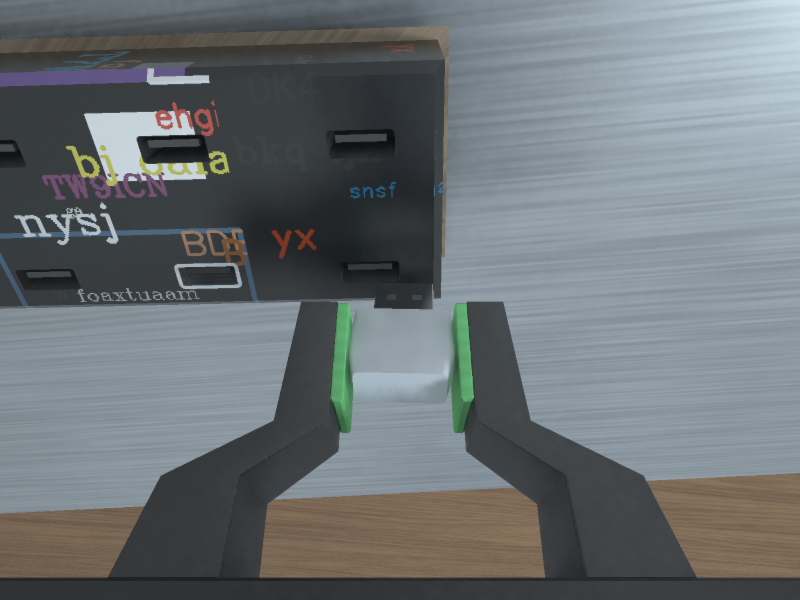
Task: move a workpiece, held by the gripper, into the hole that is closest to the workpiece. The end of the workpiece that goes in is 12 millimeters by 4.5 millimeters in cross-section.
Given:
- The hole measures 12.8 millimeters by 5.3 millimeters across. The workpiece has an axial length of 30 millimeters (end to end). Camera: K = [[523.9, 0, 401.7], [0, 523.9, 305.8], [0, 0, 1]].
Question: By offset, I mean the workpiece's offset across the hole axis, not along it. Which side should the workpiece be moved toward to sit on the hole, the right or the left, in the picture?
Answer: left
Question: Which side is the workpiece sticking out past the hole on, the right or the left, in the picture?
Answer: right
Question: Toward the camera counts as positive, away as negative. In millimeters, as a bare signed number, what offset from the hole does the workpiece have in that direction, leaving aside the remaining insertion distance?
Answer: -2.8
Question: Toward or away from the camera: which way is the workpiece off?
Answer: Away from the camera
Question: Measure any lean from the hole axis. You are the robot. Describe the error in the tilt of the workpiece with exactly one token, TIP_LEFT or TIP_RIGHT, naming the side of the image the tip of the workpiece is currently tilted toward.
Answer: TIP_RIGHT
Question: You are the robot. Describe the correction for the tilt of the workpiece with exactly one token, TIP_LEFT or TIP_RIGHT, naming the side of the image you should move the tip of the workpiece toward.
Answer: TIP_LEFT
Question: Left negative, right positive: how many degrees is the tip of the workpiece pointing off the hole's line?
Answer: 1.8°
